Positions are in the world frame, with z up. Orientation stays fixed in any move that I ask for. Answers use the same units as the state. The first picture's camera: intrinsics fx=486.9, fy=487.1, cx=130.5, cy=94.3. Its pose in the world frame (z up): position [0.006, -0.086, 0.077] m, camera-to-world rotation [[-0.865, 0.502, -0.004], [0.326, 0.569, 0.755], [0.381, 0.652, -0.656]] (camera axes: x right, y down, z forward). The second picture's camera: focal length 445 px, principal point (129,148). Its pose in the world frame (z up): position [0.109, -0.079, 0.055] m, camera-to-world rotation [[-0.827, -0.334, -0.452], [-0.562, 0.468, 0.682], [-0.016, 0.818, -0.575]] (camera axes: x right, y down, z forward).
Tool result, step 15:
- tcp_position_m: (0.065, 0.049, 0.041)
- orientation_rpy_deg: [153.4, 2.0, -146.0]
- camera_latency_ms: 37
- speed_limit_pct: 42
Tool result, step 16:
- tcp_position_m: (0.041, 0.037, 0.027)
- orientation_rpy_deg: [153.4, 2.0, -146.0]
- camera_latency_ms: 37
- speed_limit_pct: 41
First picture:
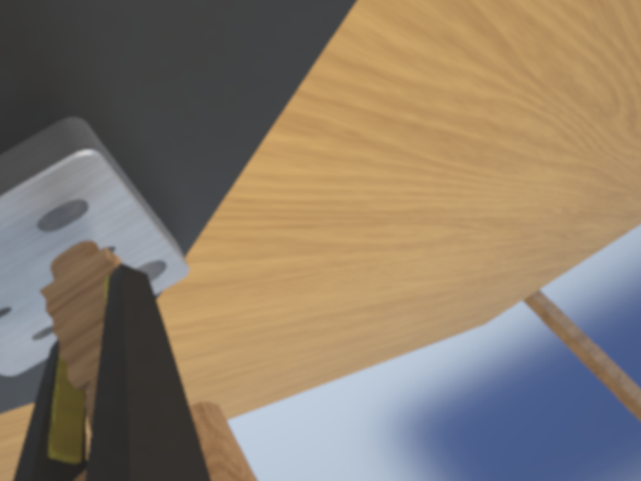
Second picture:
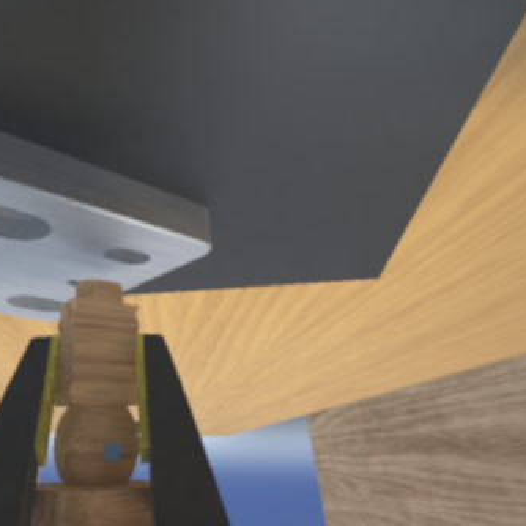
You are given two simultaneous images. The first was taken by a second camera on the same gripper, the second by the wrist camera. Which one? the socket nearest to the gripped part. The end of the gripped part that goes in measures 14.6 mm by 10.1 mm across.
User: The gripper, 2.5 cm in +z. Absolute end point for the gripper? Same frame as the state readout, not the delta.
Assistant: (0.041, 0.037, 0.052)
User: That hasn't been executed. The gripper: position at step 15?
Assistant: (0.065, 0.049, 0.041)
